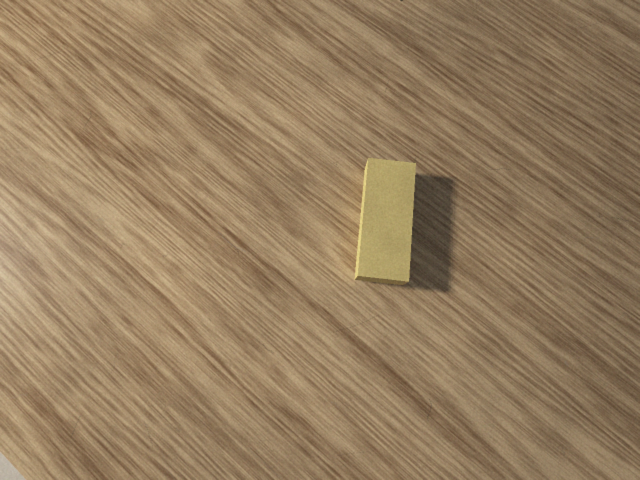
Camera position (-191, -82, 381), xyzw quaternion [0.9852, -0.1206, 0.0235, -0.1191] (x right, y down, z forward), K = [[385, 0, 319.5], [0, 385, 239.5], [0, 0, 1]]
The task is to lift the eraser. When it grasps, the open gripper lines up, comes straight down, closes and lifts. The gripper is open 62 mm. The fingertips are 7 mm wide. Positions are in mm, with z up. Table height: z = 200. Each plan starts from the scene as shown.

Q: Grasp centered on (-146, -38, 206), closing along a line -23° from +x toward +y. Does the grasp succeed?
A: Yes

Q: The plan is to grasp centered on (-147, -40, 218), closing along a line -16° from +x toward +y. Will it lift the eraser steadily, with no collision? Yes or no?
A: No

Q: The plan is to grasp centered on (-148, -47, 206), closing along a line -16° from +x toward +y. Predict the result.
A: It's held firmly, and lifts cleanly.

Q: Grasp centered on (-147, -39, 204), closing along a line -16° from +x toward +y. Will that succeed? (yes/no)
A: yes

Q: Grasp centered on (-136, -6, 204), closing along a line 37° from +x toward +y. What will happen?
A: A finger catches its edge, and pushes it aside.
